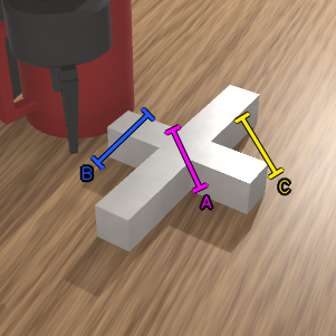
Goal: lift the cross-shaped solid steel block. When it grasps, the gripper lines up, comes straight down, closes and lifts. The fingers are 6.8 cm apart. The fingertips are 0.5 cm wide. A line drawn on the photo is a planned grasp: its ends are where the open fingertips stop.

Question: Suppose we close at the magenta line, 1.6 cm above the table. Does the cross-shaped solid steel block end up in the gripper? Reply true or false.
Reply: true
